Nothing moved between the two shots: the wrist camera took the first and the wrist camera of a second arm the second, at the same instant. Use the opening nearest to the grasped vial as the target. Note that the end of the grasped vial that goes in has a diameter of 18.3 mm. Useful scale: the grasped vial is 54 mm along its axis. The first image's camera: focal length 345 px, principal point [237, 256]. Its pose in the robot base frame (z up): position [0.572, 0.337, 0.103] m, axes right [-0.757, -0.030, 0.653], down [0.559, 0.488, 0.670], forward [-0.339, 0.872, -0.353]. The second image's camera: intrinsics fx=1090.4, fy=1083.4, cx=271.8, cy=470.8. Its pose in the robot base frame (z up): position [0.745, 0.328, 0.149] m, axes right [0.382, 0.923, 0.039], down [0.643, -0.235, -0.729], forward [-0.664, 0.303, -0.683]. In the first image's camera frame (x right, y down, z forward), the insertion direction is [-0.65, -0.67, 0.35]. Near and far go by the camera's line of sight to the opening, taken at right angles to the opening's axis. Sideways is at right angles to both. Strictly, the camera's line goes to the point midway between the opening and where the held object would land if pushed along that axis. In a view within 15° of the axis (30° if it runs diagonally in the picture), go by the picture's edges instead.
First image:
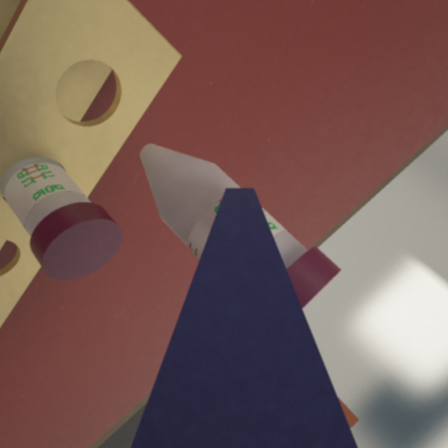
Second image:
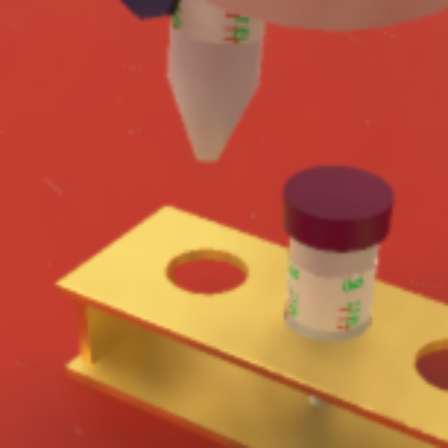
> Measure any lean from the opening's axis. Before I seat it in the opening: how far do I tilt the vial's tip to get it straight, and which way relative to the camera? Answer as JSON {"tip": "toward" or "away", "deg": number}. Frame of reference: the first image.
{"tip": "away", "deg": 7}

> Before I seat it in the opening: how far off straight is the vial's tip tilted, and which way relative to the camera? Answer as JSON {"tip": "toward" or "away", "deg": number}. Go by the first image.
{"tip": "toward", "deg": 7}

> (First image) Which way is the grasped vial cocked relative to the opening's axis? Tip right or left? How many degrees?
0°
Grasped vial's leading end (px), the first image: [147, 151]
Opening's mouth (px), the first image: [90, 95]
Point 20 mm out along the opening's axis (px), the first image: [129, 134]
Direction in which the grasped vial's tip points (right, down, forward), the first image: [-0.69, -0.69, 0.24]
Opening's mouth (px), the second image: [207, 271]
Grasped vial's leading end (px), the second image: [206, 157]
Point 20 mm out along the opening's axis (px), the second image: [207, 192]
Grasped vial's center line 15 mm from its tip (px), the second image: [212, 86]
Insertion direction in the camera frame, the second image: [-0.04, 0.73, 0.68]
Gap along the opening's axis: 28 mm
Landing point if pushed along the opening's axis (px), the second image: [207, 270]
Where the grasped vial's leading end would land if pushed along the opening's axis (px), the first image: [91, 95]

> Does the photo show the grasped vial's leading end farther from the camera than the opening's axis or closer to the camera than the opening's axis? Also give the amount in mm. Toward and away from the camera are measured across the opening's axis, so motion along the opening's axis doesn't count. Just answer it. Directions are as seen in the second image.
0 mm

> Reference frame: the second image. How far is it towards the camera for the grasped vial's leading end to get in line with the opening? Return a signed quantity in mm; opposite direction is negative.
0
